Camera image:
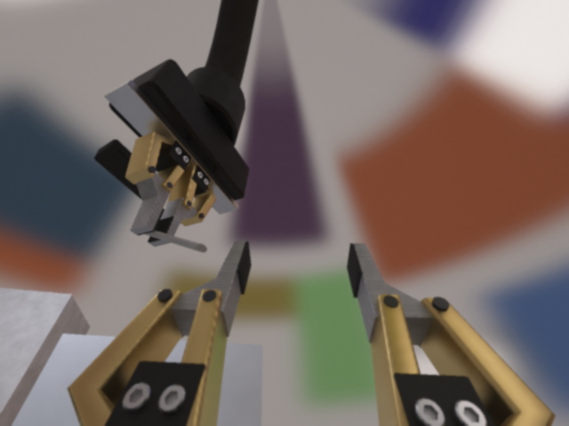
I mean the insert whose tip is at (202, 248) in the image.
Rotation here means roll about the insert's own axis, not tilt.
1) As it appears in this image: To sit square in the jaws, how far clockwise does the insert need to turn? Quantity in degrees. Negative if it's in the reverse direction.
7
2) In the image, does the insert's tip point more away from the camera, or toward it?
Toward
